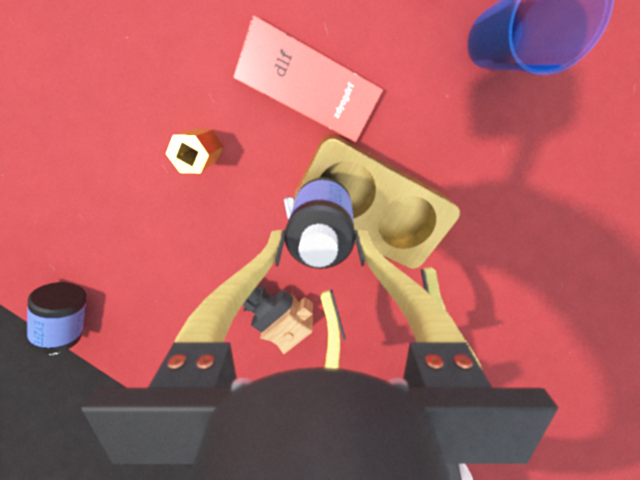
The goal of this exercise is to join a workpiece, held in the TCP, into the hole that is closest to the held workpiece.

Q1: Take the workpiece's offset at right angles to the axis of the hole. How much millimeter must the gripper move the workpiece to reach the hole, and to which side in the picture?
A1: 17.8 mm to the right
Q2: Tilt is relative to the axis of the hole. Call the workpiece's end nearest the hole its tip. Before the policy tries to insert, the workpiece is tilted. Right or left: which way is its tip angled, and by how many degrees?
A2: Right, 3 degrees
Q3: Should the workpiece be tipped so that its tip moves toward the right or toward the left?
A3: Its tip should move toward the left.
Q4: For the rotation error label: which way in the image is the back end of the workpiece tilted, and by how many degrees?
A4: Left, 3°
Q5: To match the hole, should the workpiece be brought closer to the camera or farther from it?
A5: Closer
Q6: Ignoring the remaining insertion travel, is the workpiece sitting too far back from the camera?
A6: Yes.
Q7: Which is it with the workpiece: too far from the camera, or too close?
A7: Too far from the camera, 5.0 mm.
